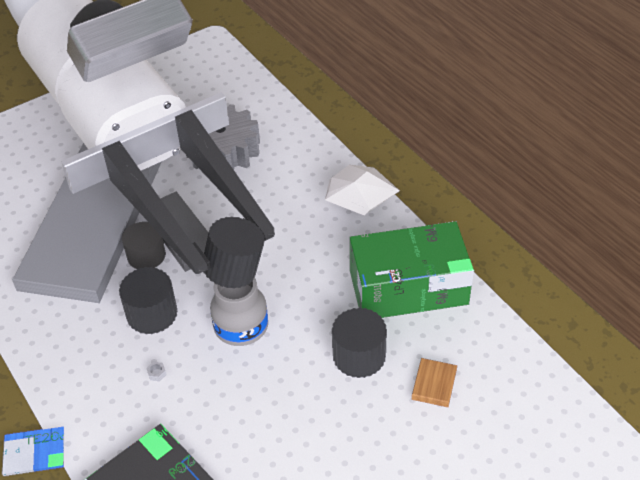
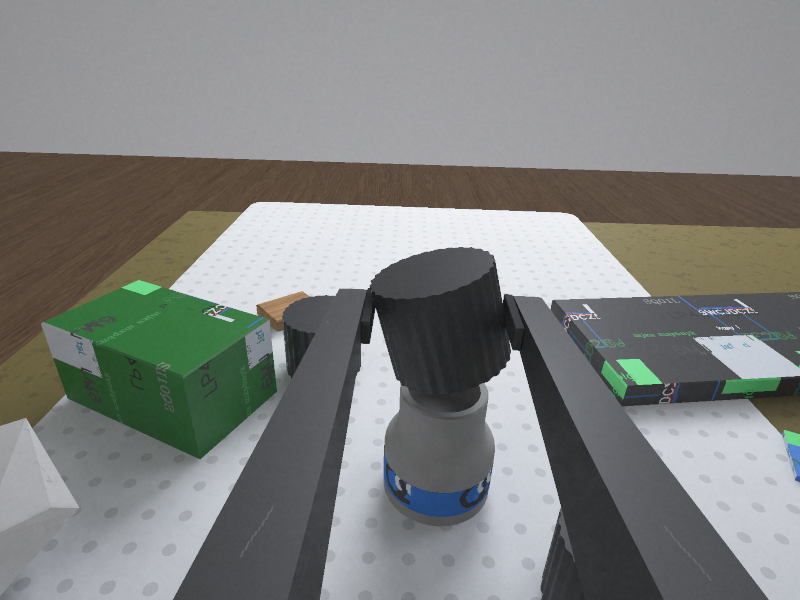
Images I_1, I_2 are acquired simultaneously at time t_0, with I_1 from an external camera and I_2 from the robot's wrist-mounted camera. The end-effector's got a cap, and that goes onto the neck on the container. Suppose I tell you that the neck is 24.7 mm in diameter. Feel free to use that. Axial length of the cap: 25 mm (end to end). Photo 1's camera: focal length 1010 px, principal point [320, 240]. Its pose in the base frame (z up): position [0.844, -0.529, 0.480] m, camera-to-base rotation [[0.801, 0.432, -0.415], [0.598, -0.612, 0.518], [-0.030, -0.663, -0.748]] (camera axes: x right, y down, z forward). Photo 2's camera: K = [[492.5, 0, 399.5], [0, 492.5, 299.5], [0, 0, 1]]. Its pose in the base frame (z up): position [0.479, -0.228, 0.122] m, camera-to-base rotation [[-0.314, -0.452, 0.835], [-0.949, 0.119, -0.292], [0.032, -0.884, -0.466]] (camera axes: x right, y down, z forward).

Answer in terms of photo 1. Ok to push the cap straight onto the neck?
No. Tilt the cap's top 16° left and 3° towards the camera, pivoting on its lower end. Shift the cap 2.1 mm right and 2.8 mm towards the camera. Then slide it straight on.
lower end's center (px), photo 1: [228, 268]
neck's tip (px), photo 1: [235, 285]
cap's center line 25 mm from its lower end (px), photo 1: [236, 236]
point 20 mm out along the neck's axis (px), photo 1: [231, 262]
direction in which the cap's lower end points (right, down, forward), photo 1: [-0.23, 0.71, 0.66]
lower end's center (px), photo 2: [451, 359]
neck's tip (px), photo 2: [444, 388]
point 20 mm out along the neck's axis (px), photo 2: [450, 326]
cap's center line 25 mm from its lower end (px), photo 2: [431, 271]
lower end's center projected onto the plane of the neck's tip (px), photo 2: [447, 396]
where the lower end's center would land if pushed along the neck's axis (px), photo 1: [231, 282]
